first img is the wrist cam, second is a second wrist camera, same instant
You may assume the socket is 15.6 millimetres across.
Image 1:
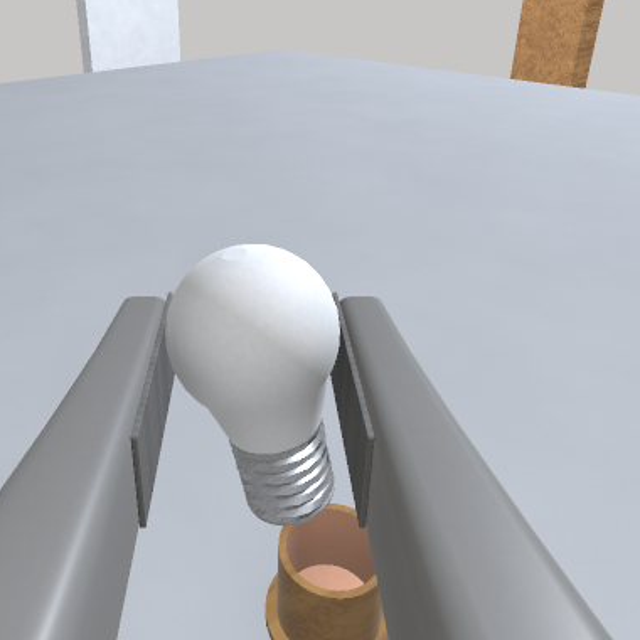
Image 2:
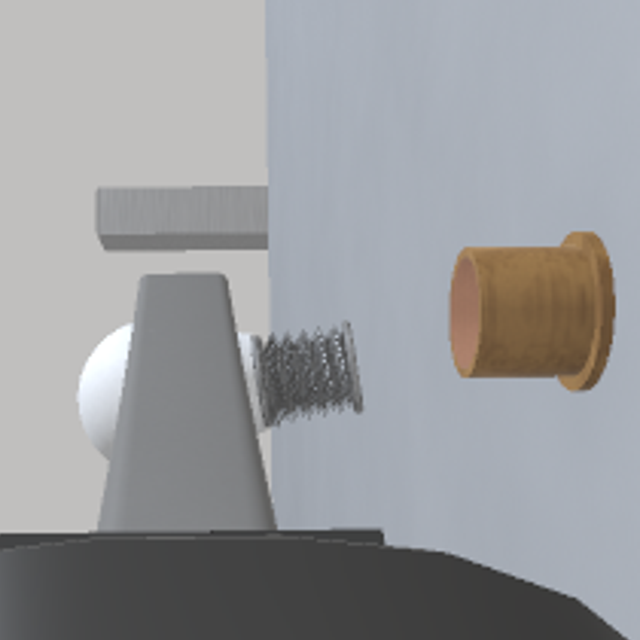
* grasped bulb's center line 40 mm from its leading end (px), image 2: (84,410)
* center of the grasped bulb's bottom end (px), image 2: (356,366)
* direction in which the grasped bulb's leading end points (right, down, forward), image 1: [0.20, 0.90, 0.39]
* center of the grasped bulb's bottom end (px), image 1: (290,490)
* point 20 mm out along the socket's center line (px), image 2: (320,314)
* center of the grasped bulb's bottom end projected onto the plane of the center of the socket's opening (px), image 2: (459,364)
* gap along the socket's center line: 14.6 mm
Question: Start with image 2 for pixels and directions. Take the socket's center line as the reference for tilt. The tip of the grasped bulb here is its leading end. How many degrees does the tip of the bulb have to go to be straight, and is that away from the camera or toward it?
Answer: 7°, away from the camera
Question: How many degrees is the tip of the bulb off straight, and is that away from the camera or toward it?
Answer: 7°, toward the camera
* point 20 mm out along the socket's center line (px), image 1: (340,452)
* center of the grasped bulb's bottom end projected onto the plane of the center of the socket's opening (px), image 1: (288,558)
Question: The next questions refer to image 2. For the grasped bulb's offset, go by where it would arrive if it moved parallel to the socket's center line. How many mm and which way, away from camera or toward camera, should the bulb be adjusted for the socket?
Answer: 2.9 mm toward the camera.
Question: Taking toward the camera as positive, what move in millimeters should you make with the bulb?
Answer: 2.9 mm
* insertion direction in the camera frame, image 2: [1.00, -0.01, 0.00]
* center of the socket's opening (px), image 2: (464,313)
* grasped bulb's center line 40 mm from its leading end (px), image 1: (235,256)
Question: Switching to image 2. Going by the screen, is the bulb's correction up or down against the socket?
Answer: The correction is up on the screen.
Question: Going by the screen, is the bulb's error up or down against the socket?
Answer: The error is down on the screen.
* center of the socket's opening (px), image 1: (333,546)
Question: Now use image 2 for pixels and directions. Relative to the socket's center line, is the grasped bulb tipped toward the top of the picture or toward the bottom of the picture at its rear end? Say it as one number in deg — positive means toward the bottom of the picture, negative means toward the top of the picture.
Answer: +9
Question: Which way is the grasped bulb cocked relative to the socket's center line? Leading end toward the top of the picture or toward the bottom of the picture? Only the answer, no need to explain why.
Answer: up
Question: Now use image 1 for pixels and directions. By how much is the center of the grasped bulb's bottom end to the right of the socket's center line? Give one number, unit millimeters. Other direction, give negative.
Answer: -7.1
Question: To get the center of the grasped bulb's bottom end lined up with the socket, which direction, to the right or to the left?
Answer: right
